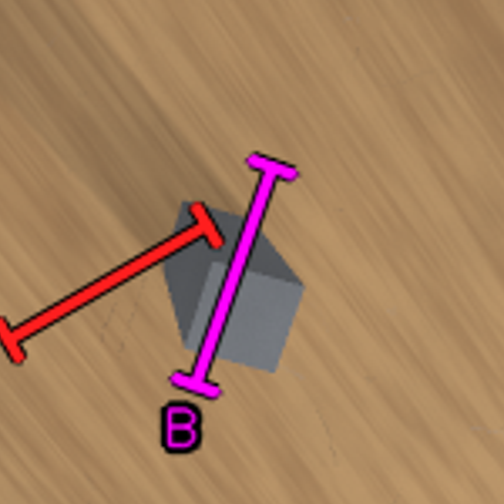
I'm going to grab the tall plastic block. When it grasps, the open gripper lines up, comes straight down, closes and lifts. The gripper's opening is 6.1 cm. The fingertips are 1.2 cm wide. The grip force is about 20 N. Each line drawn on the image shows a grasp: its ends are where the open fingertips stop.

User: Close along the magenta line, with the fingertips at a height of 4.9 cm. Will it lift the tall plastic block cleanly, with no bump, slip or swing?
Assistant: Yes
